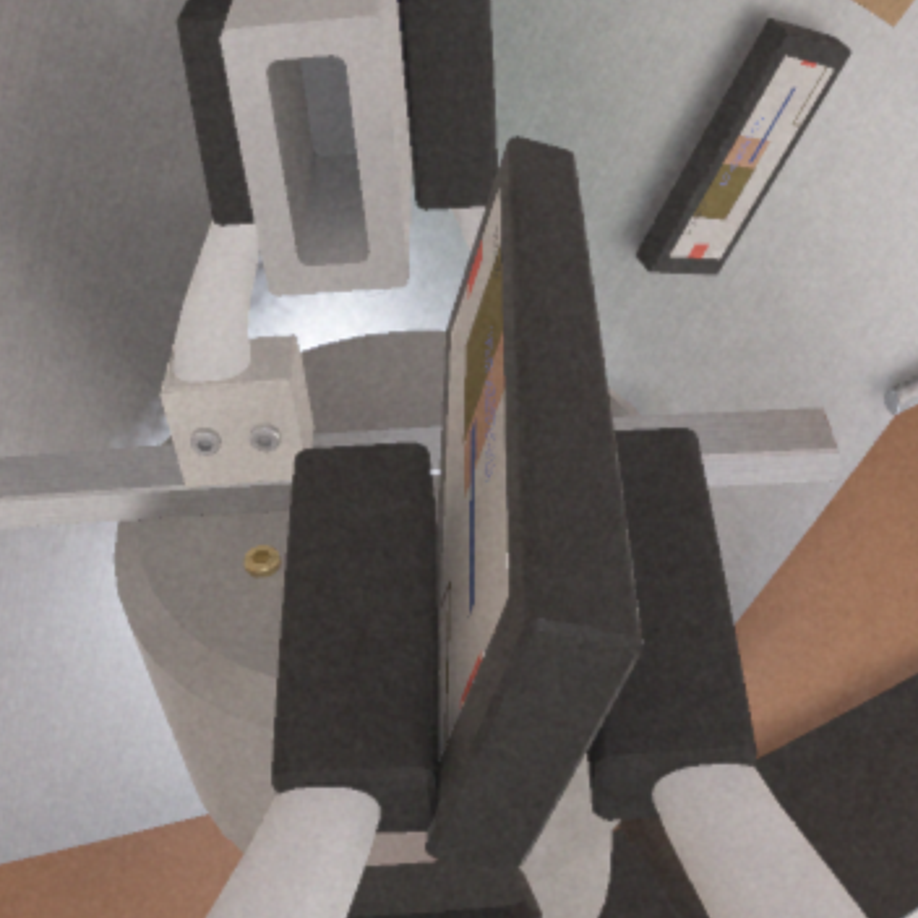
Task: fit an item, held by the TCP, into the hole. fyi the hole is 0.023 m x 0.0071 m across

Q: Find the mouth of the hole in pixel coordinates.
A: (320, 166)
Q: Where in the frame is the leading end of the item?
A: (508, 244)
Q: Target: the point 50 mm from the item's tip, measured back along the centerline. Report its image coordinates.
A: (519, 630)
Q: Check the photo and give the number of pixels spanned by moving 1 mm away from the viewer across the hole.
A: 9.0
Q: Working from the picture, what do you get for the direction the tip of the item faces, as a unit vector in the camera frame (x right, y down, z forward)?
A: [-0.02, -0.67, 0.75]
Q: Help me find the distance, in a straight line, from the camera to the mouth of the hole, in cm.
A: 11.6 cm
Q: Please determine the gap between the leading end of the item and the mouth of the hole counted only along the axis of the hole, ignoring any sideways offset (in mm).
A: 3 mm
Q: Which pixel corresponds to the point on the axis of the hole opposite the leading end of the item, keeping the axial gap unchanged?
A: (317, 183)
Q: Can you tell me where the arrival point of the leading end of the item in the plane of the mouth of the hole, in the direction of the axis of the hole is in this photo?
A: (506, 226)
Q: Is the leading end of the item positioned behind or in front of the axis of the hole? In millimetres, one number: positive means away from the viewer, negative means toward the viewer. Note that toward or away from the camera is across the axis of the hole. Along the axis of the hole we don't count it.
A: 7
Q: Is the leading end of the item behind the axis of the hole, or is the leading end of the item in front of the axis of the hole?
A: behind
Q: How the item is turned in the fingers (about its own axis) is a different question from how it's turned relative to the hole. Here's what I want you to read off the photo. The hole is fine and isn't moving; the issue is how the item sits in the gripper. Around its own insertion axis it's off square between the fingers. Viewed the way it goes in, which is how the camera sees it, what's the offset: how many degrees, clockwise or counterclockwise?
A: 19 degrees clockwise
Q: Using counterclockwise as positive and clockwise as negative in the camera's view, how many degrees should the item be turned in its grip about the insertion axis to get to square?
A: +19°
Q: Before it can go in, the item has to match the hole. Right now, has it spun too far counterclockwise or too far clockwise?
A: clockwise
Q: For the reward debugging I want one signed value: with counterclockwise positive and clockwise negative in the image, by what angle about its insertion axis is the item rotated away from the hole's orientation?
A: -19°
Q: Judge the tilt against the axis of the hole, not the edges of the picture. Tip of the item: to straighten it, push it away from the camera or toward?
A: Toward
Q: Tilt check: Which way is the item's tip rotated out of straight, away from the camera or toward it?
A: The tip is rotated 8° away from the camera.
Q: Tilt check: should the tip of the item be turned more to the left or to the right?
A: left
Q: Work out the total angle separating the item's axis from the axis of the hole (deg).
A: 8 deg
